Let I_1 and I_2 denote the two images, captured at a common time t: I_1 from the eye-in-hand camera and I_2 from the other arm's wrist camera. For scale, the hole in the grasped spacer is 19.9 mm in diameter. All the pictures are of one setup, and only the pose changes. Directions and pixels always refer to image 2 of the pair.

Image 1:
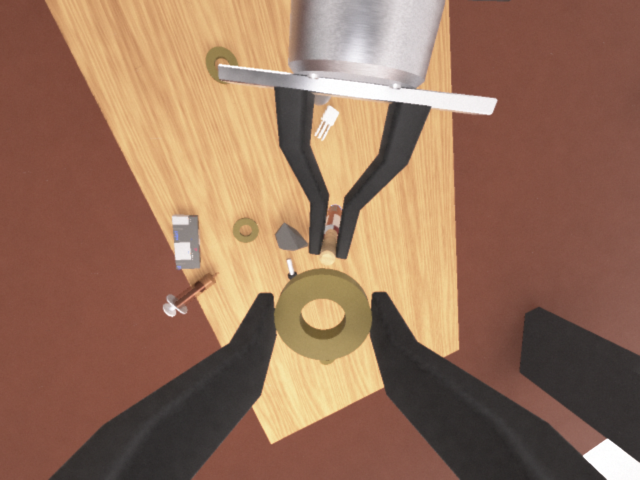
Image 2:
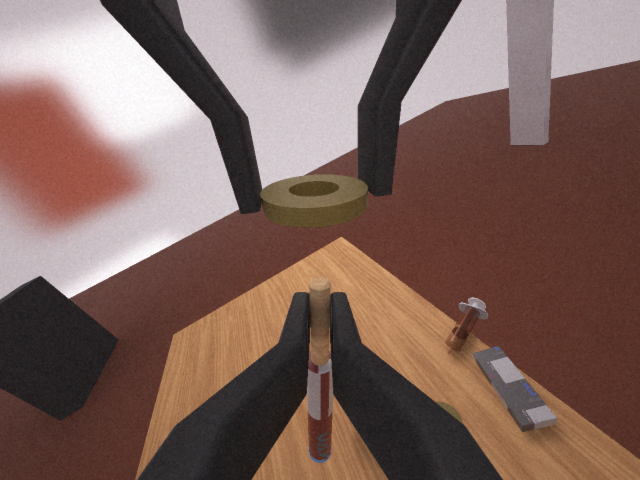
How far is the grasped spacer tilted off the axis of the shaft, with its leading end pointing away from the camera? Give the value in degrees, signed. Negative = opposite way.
2.9
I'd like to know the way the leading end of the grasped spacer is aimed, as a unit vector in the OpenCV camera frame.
[0.05, 0.87, 0.49]

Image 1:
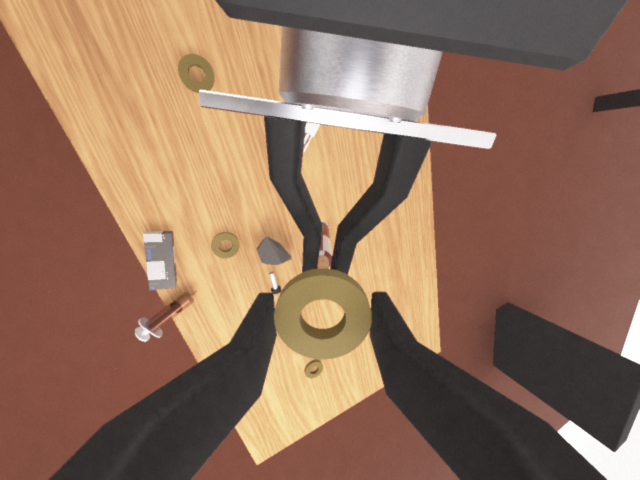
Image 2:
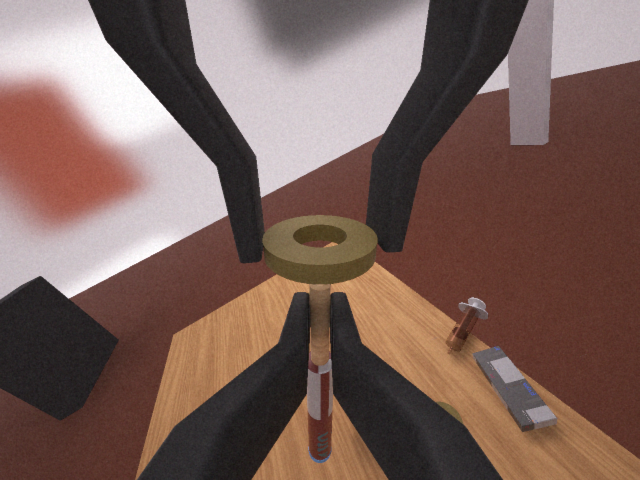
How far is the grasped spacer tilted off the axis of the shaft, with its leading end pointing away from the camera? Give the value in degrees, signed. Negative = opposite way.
0.0
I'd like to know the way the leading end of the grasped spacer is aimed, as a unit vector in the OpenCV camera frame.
[0.00, 0.90, 0.44]
